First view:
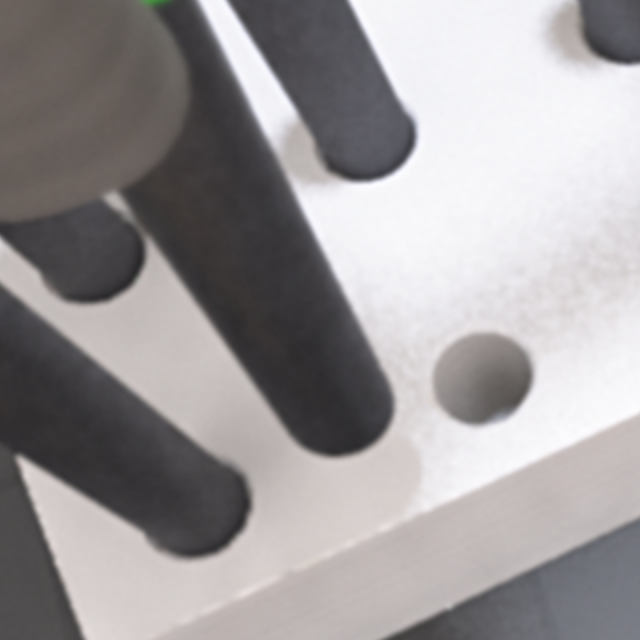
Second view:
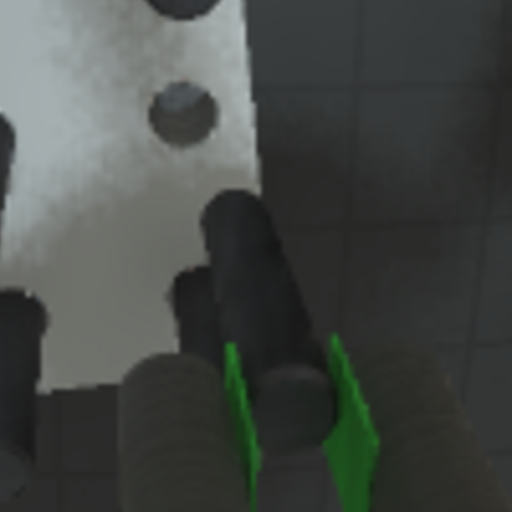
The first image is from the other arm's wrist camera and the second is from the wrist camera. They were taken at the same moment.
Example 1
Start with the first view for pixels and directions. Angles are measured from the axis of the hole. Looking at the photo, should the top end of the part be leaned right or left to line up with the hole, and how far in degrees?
Left, 5°
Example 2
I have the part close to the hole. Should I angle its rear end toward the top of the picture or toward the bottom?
Bottom
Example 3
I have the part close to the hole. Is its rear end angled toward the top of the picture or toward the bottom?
Top
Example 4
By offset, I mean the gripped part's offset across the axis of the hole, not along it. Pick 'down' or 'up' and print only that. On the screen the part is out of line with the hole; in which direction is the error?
down
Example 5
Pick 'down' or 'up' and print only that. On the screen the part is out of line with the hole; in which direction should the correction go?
up
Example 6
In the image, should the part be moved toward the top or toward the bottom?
Top
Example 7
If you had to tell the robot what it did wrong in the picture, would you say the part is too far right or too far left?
I'd say it's too far left.
